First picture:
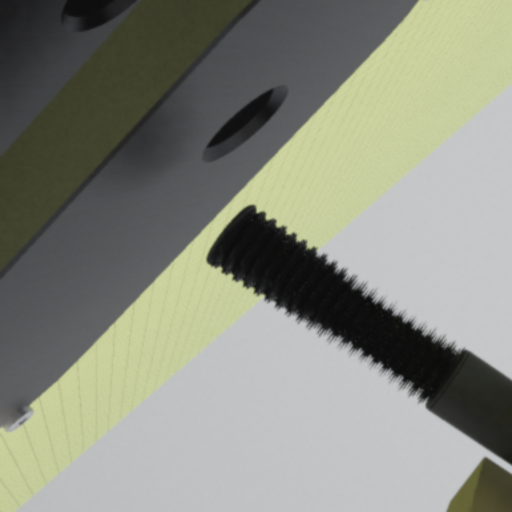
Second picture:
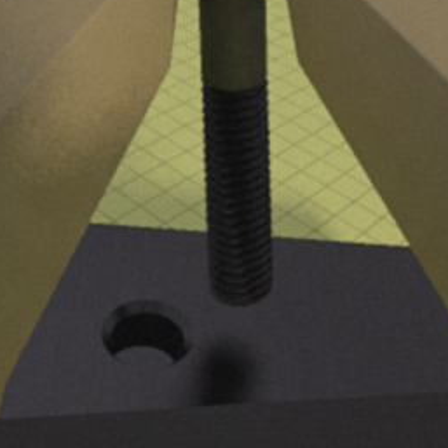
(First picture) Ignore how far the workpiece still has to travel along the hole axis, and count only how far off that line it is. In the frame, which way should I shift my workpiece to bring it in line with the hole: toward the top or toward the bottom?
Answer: top

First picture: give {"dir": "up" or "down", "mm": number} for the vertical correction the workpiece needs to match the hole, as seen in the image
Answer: {"dir": "up", "mm": 11.3}

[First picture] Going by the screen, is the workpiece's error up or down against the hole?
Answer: The error is down on the screen.

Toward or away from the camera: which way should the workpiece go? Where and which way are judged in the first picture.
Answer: Toward the camera

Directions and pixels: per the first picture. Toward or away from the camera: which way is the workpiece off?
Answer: Away from the camera

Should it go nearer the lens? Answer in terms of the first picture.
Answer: Yes

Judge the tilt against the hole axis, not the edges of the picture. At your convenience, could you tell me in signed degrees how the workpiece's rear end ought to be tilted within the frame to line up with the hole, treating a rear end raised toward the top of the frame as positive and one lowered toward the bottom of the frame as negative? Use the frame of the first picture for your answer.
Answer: -10°

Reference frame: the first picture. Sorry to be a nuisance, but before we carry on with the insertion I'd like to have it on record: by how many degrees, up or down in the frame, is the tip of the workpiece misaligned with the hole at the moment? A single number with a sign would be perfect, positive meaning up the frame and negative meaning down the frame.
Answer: -10°
